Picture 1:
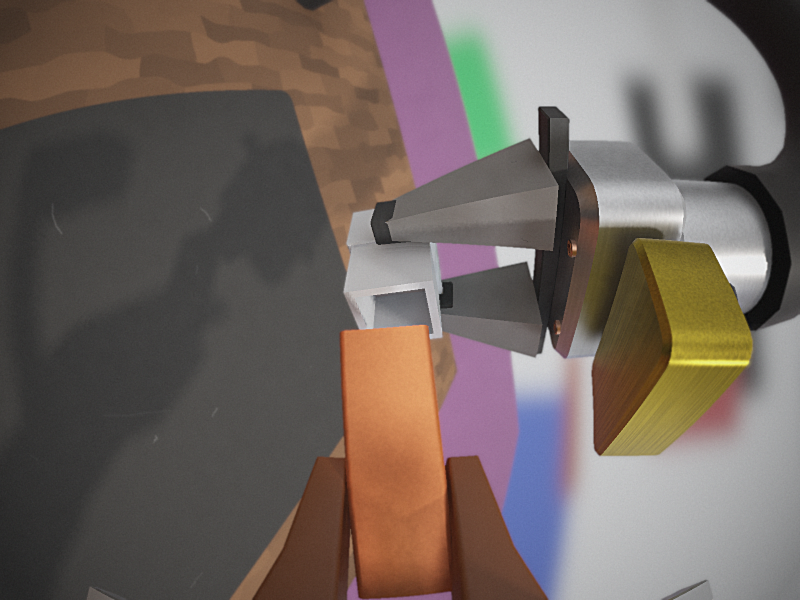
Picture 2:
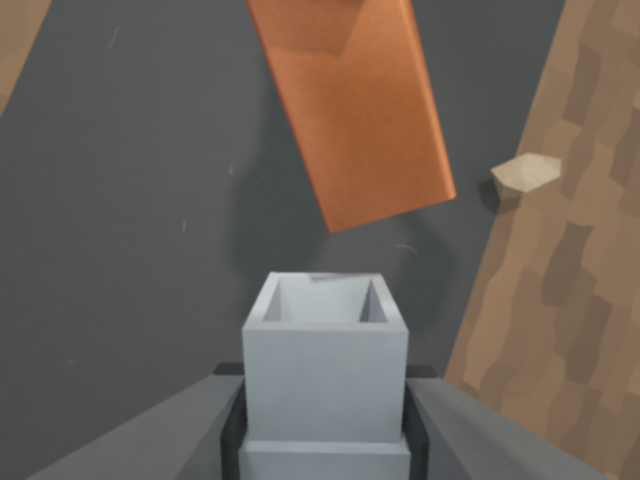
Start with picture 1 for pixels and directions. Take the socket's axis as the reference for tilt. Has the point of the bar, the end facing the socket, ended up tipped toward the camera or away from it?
Toward the camera

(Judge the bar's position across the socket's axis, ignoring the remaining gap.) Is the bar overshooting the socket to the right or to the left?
left

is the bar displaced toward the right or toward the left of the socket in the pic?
toward the left

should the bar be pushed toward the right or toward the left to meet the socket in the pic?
toward the right

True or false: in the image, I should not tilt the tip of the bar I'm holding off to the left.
True

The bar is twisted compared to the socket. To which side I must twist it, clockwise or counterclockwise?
Counterclockwise

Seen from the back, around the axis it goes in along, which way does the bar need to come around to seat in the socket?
Counterclockwise

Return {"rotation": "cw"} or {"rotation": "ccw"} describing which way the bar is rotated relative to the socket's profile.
{"rotation": "cw"}

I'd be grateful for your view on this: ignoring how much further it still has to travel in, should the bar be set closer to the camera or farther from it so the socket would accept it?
farther

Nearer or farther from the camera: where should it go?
farther

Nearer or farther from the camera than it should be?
nearer
